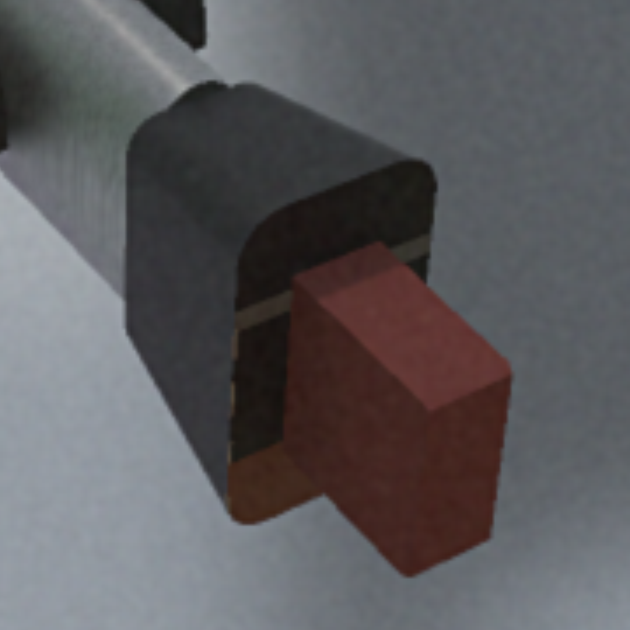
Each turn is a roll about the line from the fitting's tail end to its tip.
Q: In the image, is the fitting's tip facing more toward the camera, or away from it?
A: toward

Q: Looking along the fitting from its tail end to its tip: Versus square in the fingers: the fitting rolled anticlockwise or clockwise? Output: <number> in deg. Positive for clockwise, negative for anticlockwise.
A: -8
